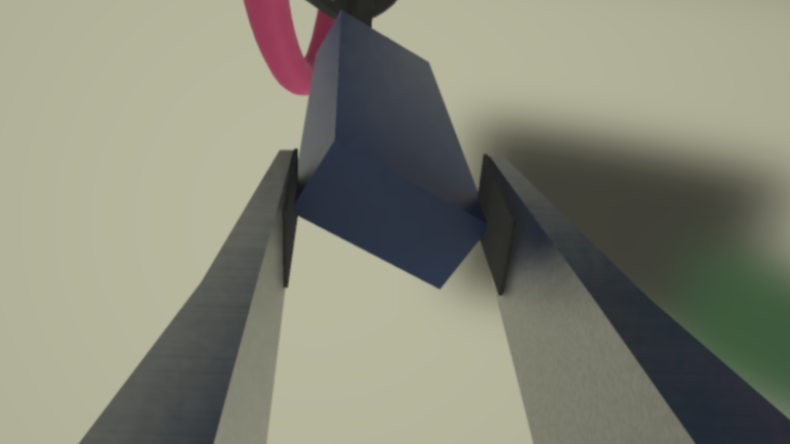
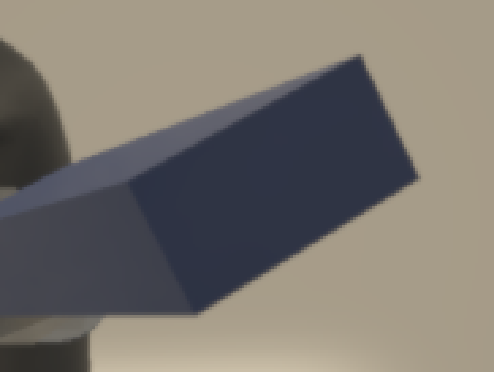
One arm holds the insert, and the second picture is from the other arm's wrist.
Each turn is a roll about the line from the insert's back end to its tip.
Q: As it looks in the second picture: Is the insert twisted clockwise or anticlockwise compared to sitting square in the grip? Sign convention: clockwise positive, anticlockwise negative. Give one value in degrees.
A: -29

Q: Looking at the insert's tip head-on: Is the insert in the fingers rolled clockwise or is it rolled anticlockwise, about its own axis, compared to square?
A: Anticlockwise
